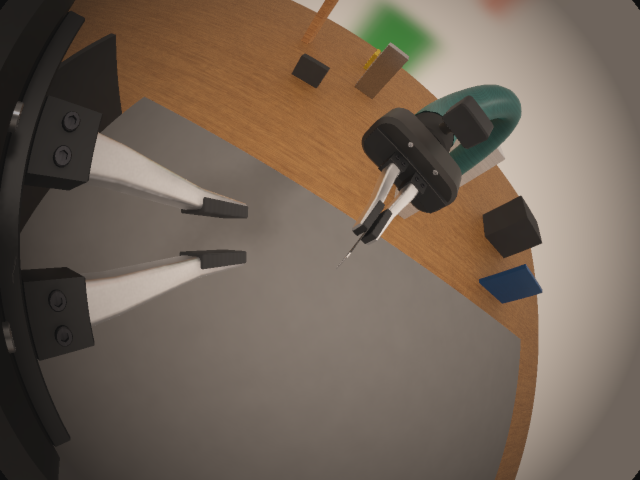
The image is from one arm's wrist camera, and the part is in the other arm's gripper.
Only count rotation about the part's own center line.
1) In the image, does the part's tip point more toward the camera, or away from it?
Toward

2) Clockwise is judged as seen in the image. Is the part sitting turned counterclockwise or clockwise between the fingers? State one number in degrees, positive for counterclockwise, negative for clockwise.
13

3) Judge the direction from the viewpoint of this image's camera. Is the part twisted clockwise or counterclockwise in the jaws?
Counterclockwise

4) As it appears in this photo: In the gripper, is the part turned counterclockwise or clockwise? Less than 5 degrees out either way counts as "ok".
Counterclockwise
